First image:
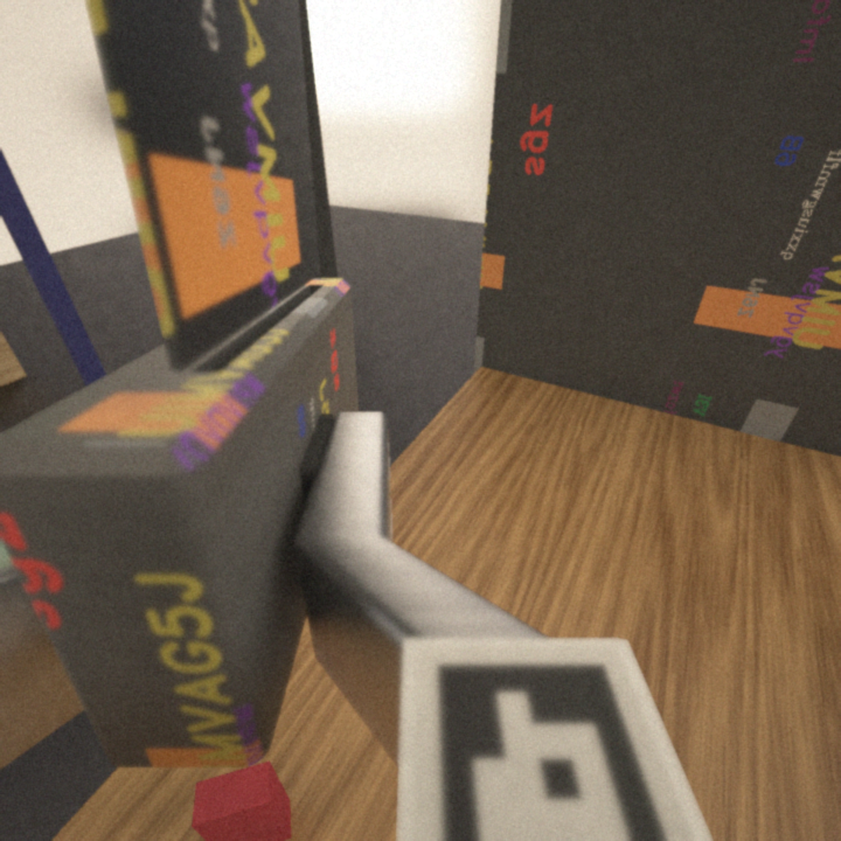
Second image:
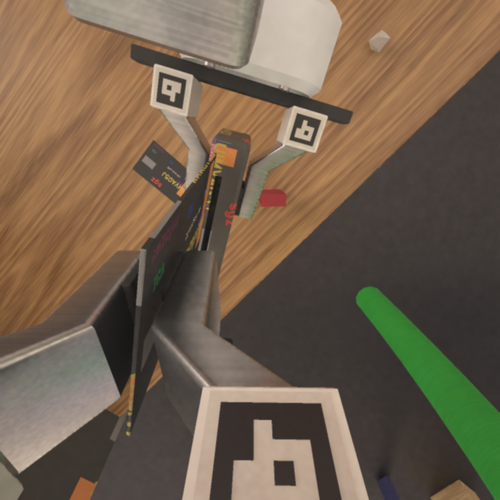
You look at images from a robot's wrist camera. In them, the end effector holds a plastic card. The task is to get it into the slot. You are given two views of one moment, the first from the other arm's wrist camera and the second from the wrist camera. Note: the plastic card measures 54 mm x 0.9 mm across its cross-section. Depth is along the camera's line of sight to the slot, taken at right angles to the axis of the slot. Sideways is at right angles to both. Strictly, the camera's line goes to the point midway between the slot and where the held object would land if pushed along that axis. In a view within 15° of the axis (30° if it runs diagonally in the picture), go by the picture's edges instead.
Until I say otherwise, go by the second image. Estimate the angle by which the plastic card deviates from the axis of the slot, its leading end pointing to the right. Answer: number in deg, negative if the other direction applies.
+1

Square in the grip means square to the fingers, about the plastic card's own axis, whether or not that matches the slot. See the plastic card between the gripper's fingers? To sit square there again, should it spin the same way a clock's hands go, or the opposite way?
It should spin the opposite way to a clock's hands, by 15°.

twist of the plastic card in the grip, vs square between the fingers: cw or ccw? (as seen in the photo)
cw

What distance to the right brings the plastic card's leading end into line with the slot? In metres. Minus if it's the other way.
+0.0047

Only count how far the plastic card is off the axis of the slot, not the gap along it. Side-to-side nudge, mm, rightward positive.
4.7 mm

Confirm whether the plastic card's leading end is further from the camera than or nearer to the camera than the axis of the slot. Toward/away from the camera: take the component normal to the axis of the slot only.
Nearer

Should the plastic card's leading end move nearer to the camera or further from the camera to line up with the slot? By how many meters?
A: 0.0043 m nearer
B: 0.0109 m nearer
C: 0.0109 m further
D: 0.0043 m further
C
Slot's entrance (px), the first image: (280, 312)
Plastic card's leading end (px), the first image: (276, 304)
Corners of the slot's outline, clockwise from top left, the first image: (188, 372), (309, 284), (325, 284), (220, 372)
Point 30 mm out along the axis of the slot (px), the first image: (250, 78)
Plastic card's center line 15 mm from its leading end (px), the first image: (260, 173)
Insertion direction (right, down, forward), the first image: [0.00, 0.90, 0.43]
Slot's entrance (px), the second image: (207, 230)
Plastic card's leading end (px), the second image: (204, 210)
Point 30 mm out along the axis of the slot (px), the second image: (197, 260)
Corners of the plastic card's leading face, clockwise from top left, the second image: (214, 155), (216, 156), (196, 255), (195, 255)
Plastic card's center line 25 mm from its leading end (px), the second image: (194, 233)
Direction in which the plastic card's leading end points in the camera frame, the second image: [0.02, -0.48, 0.88]
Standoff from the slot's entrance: 0.0036 m
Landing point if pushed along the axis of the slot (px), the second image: (205, 207)
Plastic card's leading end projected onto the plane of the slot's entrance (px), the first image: (279, 331)
